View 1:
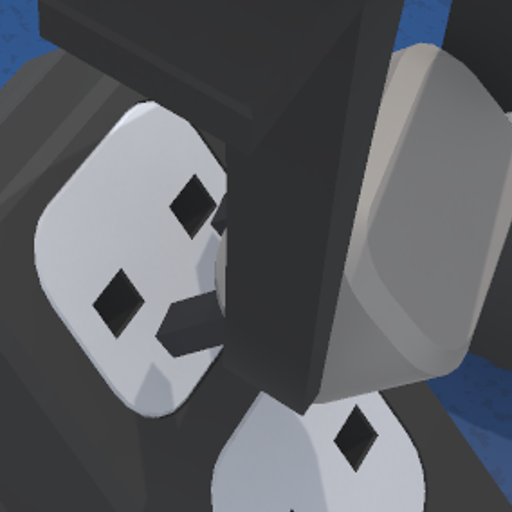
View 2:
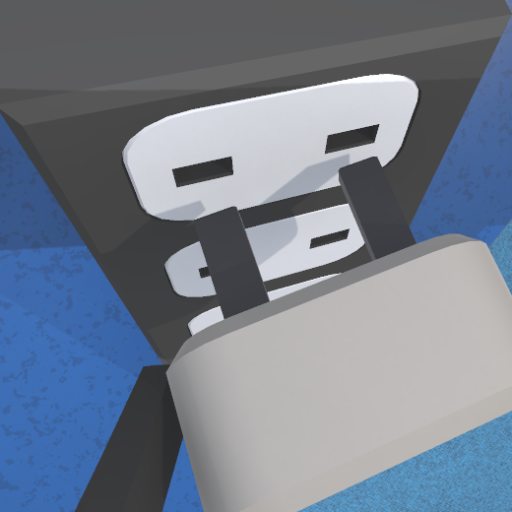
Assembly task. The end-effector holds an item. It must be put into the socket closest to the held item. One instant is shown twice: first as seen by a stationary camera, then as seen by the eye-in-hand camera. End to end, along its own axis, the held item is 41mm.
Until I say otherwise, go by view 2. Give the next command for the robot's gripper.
Swing the item's rear end 4° to the left, pivoting on its leading end. Turn it 7° clockwise, as seen from its rear end. Shift the item 0.47 cm nearer to the camera. Then slide it straight in.
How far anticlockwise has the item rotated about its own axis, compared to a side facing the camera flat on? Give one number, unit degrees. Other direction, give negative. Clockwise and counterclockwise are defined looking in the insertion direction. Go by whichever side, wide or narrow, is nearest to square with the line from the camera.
-3
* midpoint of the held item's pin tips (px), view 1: (197, 274)
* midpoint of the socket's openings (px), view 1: (157, 253)
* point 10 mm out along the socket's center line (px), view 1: (210, 238)
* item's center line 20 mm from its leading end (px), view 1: (313, 238)
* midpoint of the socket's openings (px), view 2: (280, 155)
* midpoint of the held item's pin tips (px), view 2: (288, 190)
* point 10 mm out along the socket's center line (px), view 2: (299, 215)
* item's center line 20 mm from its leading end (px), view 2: (335, 313)
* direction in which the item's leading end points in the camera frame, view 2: [-0.39, -0.84, 0.38]
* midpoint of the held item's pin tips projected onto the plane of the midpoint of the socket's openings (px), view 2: (281, 169)
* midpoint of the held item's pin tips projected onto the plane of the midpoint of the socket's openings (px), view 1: (177, 279)
